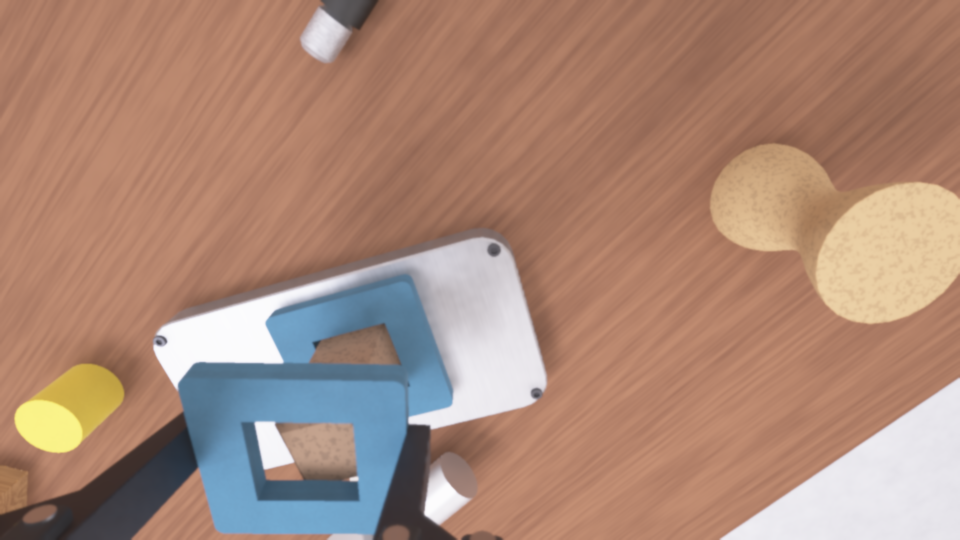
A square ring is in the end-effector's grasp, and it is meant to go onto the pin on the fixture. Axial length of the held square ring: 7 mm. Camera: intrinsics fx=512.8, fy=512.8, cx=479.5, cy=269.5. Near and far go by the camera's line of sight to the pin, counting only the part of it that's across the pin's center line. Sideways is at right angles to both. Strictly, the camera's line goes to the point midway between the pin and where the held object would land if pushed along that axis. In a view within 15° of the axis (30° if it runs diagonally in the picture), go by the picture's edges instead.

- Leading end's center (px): [310, 443]
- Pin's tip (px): [328, 453]
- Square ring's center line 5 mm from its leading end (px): [305, 457]
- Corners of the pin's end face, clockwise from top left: [281, 433], [348, 416], [374, 471], [309, 486]
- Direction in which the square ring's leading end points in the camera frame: [-0.02, -0.43, 0.90]
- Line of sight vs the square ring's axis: 46°
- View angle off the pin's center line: 44°
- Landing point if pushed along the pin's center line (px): [313, 437]
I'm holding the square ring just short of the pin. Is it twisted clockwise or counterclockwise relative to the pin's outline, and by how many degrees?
Clockwise, 18 degrees.
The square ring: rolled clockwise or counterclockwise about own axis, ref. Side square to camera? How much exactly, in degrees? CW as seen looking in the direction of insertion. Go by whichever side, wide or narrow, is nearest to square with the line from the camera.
Counterclockwise, 21°
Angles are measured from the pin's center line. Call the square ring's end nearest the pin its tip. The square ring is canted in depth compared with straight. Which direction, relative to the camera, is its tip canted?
Toward the camera
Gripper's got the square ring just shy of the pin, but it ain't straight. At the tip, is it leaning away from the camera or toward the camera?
Toward
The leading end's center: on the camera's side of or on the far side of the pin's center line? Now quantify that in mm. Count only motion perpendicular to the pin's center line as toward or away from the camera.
Camera's side, 3.3 mm
